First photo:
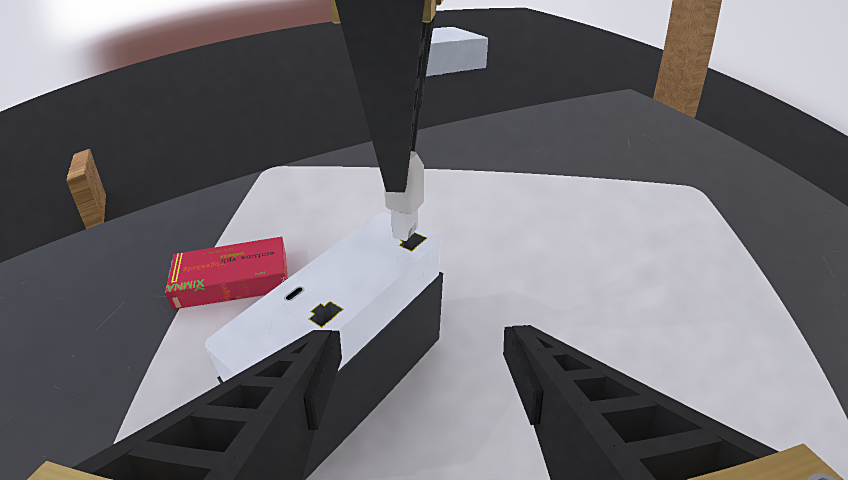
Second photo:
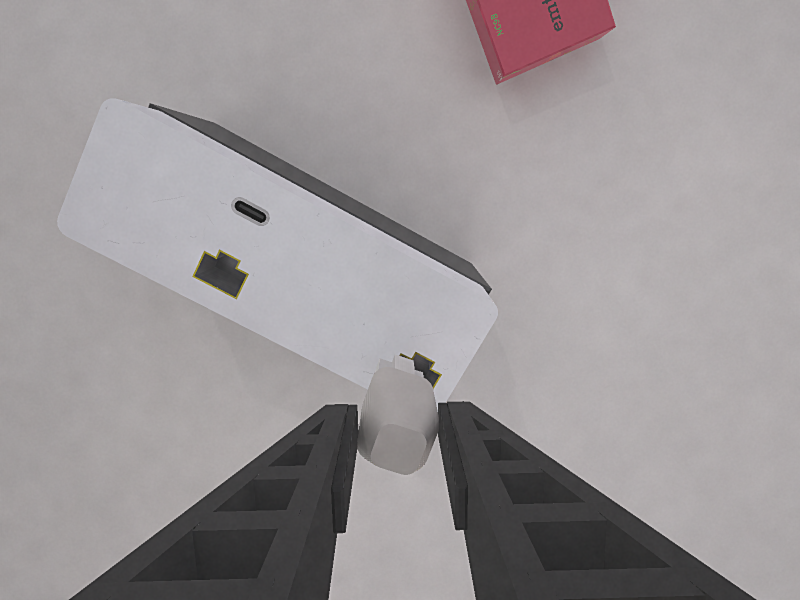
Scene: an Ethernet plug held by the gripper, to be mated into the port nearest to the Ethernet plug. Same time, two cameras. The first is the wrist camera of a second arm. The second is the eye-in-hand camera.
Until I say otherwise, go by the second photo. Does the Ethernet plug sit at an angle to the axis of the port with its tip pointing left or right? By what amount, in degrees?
left, 1°
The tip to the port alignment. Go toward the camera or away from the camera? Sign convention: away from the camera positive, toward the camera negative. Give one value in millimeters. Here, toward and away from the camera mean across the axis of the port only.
2.9
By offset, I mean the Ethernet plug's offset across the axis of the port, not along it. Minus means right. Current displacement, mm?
4.6 mm
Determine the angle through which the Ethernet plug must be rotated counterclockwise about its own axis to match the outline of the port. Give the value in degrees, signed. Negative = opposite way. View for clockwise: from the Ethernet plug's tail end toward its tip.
-9
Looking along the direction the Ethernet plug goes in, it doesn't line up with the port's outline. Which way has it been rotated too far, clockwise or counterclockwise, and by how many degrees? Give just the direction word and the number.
counterclockwise 9
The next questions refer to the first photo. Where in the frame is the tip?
[405, 232]
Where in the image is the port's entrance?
[413, 241]
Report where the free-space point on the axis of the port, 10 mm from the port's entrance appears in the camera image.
[413, 224]
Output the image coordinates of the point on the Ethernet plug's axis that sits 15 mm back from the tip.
[404, 204]
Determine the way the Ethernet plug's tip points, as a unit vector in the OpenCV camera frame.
[0.00, 0.81, 0.59]
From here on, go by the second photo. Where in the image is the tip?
[396, 376]
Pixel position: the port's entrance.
[414, 375]
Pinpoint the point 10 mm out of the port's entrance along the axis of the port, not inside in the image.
[415, 389]
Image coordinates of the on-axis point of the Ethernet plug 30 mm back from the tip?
[398, 429]
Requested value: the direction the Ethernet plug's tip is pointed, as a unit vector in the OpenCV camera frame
[-0.01, -0.21, 0.98]
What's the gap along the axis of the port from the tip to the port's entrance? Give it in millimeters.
8.2 mm
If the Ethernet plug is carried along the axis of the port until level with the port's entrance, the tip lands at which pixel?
[397, 365]
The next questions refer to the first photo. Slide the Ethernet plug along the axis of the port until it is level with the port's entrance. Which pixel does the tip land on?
[405, 247]
